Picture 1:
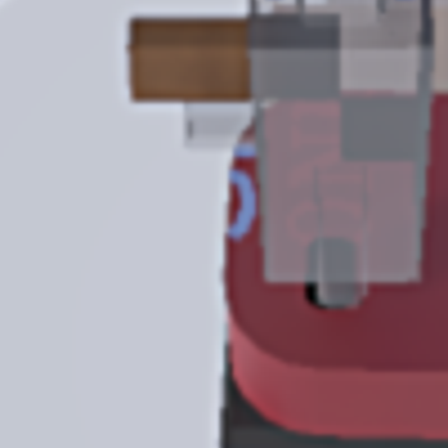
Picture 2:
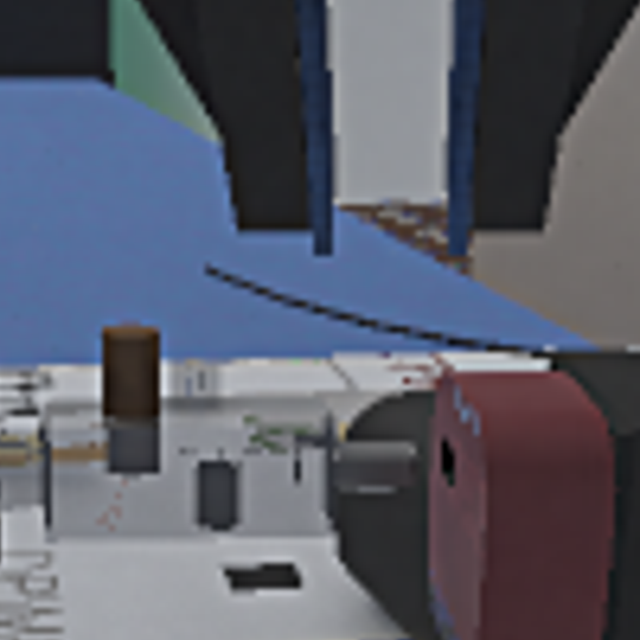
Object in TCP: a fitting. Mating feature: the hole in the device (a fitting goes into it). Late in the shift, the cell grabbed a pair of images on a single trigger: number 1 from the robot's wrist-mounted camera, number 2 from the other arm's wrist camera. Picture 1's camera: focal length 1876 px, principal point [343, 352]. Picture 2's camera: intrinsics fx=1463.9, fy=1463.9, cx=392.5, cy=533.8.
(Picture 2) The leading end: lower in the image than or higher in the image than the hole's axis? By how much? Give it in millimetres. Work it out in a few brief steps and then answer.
Leading end at [413, 464], hole at [447, 461]
Gap along the axis ≈ 2.8 mm
Pushed straight in, it lands at [443, 464]
Its miss has a component of 2.0 px toward the bottom of the picture
Scale that way ≈ 10.9 px/mm
Offset = 2.0 / 10.9 = 0.2 mm
Final answer: 0.2 mm lower
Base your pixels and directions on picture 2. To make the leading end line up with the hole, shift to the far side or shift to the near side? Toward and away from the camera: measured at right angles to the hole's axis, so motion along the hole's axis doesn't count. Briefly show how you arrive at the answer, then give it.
Picture 2: leading end at [413, 464], hole at [447, 461]
Picture 1: leading end at [341, 273], hole at [330, 272]
Let g be the gap along the axis, d the offset away from picture 2's camera, and s the offset downward in picture 2
s ≈ 0.2 mm
In picture 2 it looks 3.1 mm out along the axis: 0.98 g + 0.19 d = 3.1
In picture 1 it looks -0.1 mm out along the axis: 0.51 g - 0.82 d + 0.25 s = -0.1
Solving: g = 2.8 mm, d = 1.9 mm
Final answer: Near side
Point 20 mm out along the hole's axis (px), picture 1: [328, 112]
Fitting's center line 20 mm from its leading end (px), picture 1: [340, 110]
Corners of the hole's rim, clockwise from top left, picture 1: [307, 236], [356, 237], [354, 309], [304, 307]
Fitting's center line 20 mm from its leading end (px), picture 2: [194, 467]
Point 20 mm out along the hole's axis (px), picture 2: [227, 464]
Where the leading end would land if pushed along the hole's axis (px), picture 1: [341, 293]
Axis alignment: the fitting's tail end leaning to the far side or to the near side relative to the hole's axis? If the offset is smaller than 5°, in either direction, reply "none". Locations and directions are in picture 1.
none
